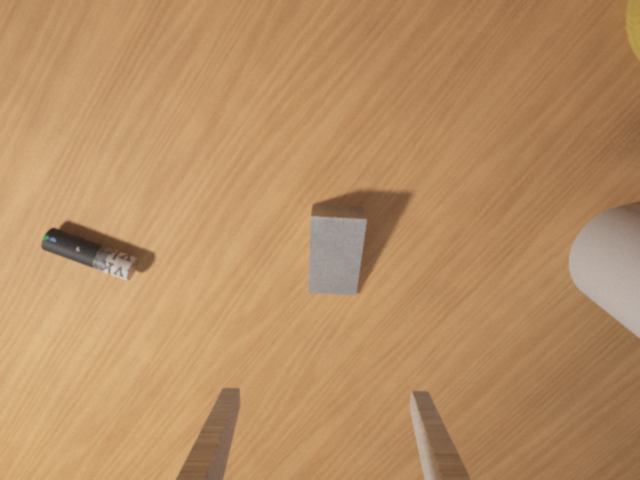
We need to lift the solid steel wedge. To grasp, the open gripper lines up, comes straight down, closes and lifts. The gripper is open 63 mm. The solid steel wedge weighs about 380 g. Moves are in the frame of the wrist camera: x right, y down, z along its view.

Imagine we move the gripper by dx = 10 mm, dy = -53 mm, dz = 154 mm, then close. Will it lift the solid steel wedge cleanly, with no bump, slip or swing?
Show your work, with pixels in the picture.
Open fingertips: [291, 247] and [380, 248]
Their height above the table: 20 mm
Way in: clear.
The fingers overlap it by 5 mm from their tips.
Width at the pads: 37 mm
Once gripped, the pads press on it head-on.
Weight: about 380 g
Center of mass: [335, 243], 1 mm horizontally from the middle of where it's gripped
The pads can hold that.
Answer: Yes.
